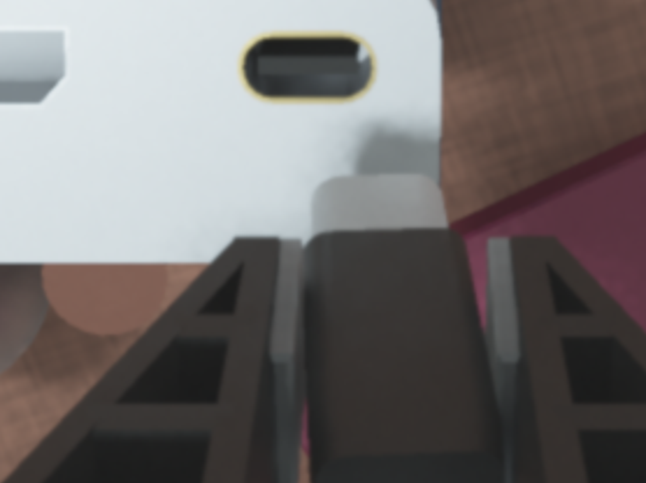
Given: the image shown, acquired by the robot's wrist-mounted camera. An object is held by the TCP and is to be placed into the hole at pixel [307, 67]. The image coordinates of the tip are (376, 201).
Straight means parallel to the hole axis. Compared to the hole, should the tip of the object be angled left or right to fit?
Right.

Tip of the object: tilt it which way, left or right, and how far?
5° to the right

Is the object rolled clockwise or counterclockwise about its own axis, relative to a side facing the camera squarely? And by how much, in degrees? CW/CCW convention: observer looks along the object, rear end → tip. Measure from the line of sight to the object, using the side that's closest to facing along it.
6 degrees clockwise

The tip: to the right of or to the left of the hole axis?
right

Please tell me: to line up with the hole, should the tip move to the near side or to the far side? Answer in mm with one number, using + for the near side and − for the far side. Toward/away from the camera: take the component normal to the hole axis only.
9.5

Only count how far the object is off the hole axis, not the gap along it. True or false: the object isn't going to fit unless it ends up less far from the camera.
True

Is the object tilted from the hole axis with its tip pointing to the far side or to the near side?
near side

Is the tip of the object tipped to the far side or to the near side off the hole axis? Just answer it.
near side
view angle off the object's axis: 31 degrees
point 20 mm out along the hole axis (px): (296, 129)
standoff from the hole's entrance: 10.8 mm
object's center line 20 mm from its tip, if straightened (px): (373, 285)
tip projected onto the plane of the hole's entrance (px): (377, 163)
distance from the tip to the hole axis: 12.4 mm
